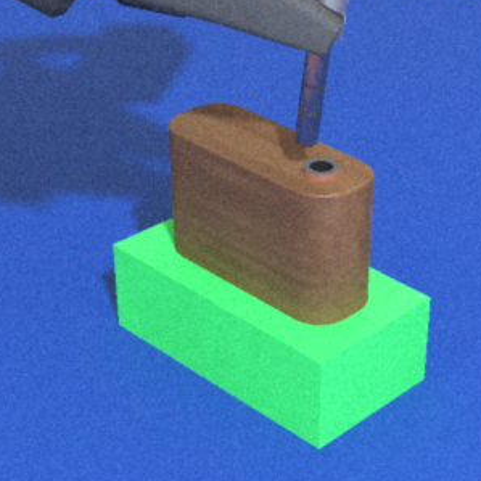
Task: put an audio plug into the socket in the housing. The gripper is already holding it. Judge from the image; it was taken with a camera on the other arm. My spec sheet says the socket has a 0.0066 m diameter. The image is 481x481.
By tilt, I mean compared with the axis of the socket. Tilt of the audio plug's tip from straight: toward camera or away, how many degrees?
Toward, 6.1°

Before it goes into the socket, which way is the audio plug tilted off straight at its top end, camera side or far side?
Far side

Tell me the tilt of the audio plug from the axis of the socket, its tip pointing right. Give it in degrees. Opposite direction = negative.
-6.6

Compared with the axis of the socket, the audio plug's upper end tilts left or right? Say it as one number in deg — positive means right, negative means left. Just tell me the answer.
6.6

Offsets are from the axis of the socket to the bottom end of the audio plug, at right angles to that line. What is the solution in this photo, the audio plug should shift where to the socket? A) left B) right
B

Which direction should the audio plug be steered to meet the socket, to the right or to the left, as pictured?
It should be steered to the right.
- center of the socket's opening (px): [321, 166]
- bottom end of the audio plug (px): [305, 144]
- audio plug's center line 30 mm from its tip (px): [320, 36]
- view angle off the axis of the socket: 62.6°
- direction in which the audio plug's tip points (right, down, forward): [-0.17, 0.89, 0.42]
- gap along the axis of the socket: 6.4 mm
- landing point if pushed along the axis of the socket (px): [305, 165]
